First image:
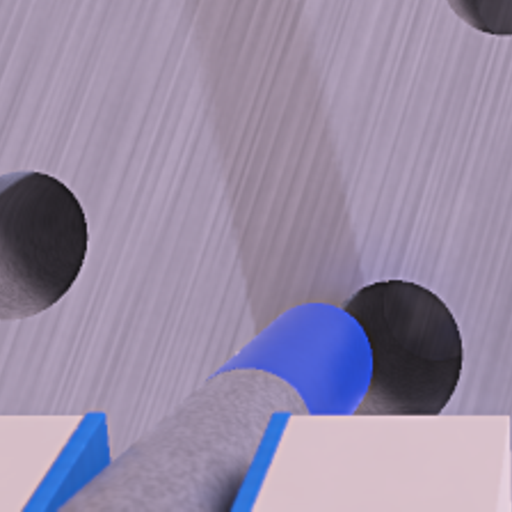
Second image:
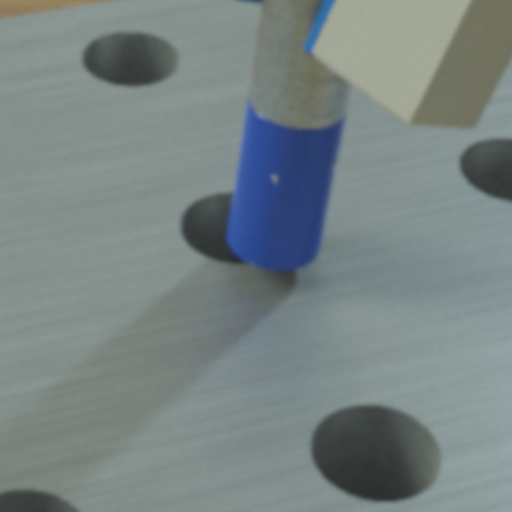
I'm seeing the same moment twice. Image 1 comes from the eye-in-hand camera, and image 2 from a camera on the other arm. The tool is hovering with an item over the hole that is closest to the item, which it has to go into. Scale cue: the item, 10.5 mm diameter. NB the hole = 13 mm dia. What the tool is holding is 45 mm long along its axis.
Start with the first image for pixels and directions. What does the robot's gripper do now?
Tilt the item's rear end 4° toward the top of the picture, pivoting on its tip. Move the item 6 mm right. Then push it straight in.
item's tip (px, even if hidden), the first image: (314, 364)
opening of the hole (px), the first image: (390, 356)
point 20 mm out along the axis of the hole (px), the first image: (336, 421)
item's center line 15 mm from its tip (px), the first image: (260, 425)
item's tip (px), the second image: (273, 243)
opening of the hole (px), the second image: (236, 227)
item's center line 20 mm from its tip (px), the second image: (299, 93)
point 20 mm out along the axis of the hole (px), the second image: (249, 83)
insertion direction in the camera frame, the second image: [-0.03, 0.76, 0.65]
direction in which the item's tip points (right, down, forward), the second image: [-0.08, 0.78, 0.62]
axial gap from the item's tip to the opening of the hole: 2 mm
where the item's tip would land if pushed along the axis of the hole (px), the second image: (271, 257)
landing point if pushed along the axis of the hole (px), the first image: (320, 358)

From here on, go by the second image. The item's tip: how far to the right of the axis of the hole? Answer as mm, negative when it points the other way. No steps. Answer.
4

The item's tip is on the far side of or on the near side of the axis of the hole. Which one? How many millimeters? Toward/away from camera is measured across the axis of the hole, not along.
near side, 5 mm

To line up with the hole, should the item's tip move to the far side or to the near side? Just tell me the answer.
far side

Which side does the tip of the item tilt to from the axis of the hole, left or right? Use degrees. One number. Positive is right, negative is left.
-3
